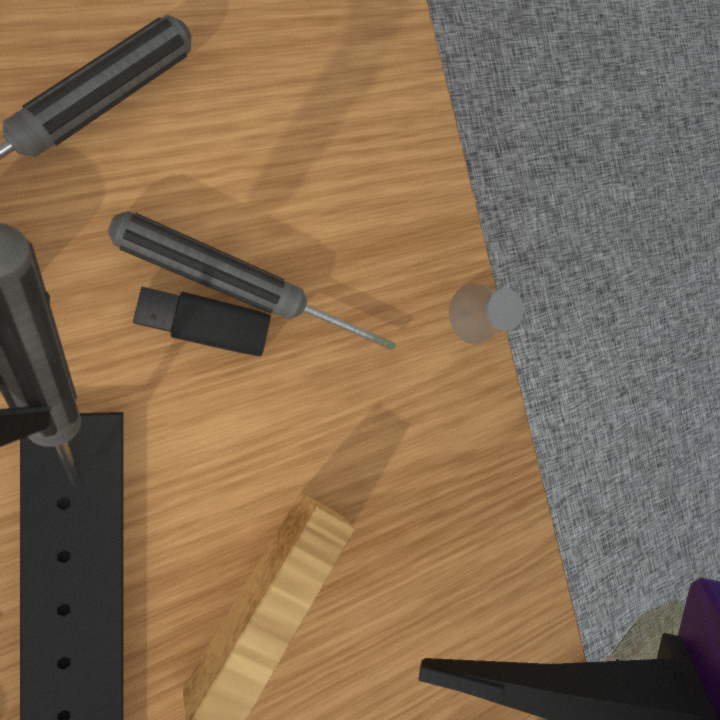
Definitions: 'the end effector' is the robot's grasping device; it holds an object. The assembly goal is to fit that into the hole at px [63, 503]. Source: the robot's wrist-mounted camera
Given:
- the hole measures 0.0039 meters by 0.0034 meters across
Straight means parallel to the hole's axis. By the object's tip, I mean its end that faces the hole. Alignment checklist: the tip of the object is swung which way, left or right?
right
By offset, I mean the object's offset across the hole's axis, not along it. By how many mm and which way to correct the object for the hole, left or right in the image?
4.1 mm left
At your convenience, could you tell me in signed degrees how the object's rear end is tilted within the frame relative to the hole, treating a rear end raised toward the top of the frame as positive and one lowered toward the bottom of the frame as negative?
+32°
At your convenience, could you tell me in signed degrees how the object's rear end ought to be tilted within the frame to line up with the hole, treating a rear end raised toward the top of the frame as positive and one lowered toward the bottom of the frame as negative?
-32°
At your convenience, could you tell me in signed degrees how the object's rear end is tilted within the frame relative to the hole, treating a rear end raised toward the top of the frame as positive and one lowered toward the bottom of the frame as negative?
+32°
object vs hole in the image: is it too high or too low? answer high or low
high
